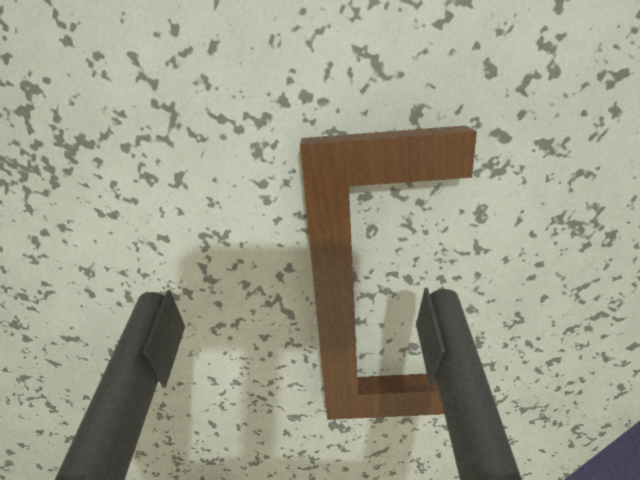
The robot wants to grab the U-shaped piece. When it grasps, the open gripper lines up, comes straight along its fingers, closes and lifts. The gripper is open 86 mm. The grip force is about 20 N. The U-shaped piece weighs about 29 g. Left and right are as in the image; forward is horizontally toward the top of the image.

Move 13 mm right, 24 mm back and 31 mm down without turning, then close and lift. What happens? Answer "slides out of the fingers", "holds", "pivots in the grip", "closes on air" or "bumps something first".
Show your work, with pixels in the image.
Open fingertips: [237, 310] and [426, 308]
Their height above the table: 9 mm
Way in: clear.
The fingers overlap it by 6 mm from their tips.
Width at the pads: 17 mm
Once gripped, the pads press on it head-on.
Weight: about 29 g
Center of mass: [361, 297]
The pads can hold that.
Answer: holds
